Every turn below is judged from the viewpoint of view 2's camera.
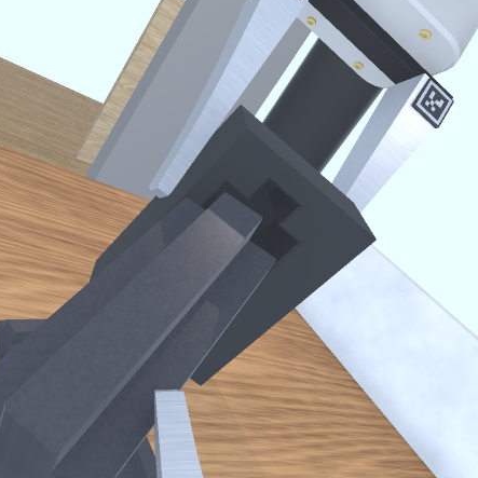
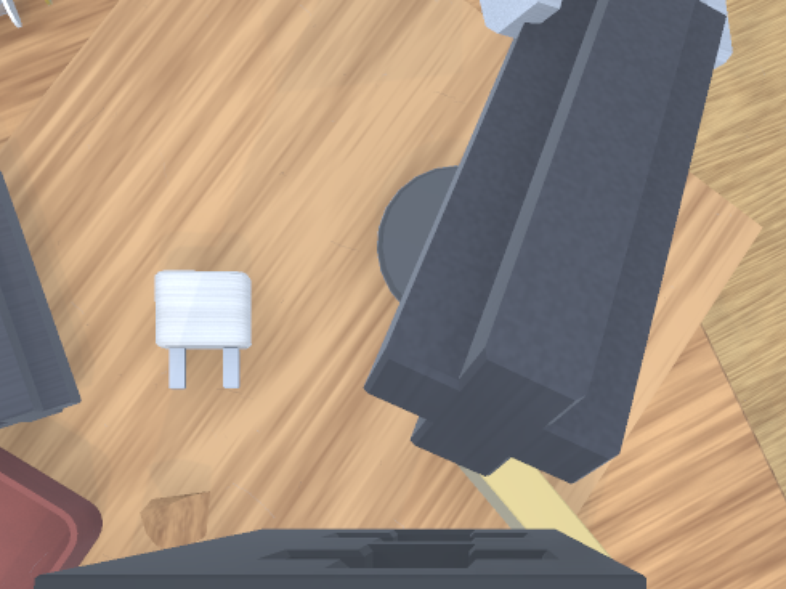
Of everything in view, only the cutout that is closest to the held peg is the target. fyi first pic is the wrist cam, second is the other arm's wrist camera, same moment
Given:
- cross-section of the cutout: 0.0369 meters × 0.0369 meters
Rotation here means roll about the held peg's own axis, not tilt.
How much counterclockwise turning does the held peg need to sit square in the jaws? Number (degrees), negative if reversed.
-20

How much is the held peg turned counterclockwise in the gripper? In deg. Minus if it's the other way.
20
